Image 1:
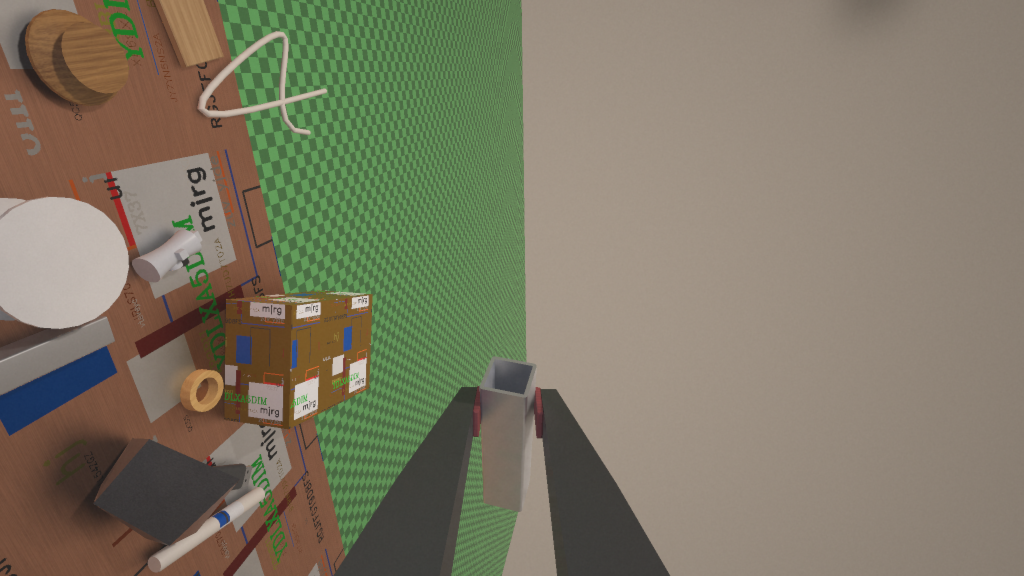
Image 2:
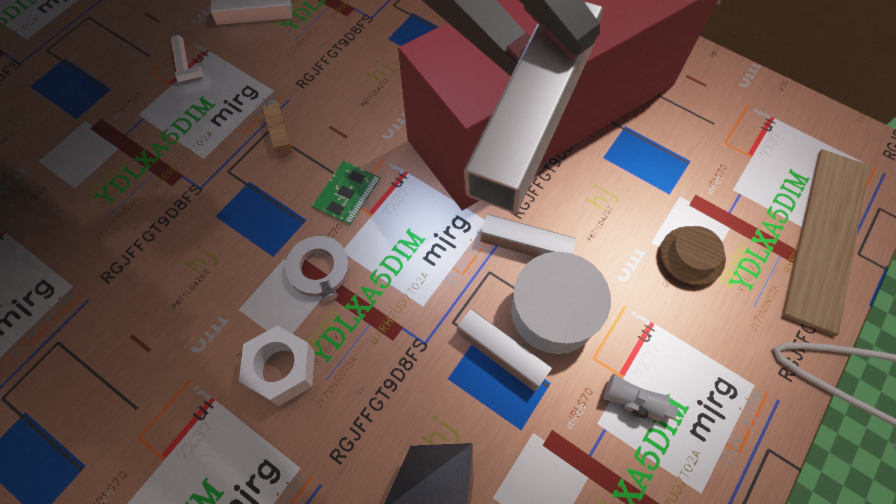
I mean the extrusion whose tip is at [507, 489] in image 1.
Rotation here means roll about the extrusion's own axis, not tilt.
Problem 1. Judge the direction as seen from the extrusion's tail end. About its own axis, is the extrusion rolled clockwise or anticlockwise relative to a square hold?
Clockwise
